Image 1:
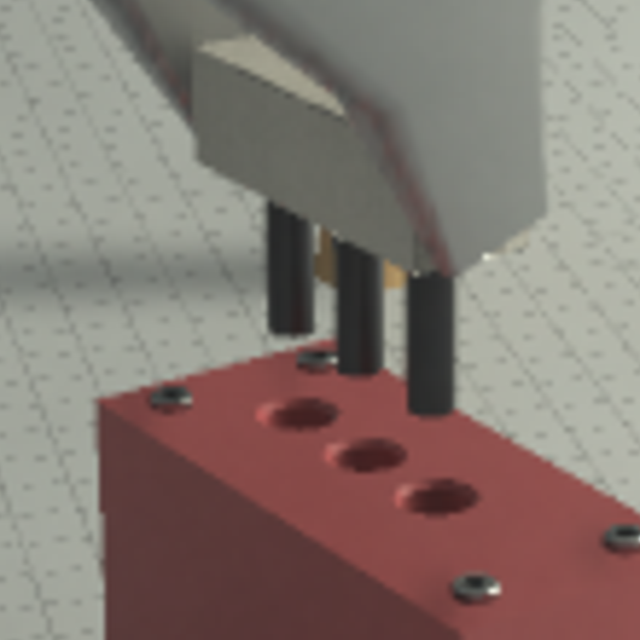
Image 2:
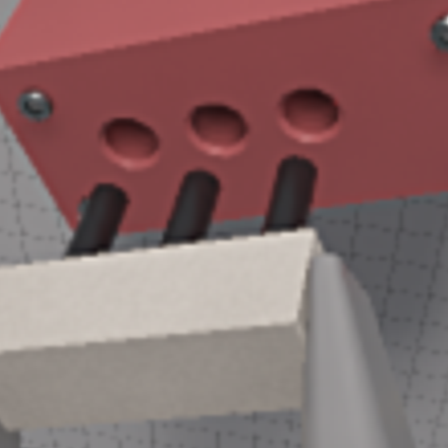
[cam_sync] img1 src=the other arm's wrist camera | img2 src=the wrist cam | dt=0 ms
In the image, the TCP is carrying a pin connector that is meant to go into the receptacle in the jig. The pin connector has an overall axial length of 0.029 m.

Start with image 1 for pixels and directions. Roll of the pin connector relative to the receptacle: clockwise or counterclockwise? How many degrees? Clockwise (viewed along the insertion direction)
0 degrees
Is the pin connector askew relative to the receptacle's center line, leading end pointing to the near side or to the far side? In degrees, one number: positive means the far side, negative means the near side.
0
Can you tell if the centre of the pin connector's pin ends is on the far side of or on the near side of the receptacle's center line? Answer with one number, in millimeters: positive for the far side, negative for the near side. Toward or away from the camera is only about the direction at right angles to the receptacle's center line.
-0.1
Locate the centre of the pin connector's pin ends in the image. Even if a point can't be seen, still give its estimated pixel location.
(359, 367)
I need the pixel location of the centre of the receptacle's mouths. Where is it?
(366, 454)
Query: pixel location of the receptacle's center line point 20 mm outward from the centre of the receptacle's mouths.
(365, 270)
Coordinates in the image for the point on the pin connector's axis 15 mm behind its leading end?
(357, 227)
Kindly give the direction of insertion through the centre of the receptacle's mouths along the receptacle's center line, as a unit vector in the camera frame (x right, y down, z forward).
[-0.07, 0.90, 0.43]
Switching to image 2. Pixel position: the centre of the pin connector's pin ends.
(201, 184)
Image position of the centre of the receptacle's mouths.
(217, 130)
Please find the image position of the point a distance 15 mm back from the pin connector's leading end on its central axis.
(172, 275)
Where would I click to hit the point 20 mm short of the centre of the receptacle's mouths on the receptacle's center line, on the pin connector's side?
(182, 242)
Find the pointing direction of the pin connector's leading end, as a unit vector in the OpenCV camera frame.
[0.12, -0.69, 0.71]
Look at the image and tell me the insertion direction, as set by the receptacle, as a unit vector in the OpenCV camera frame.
[0.11, -0.69, 0.71]
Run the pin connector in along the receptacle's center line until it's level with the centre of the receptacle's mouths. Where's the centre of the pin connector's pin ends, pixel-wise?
(217, 133)
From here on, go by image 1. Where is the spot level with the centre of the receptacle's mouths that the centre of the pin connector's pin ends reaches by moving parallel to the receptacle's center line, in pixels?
(360, 454)
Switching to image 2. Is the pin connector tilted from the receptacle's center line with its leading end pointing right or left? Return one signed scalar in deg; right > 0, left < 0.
0
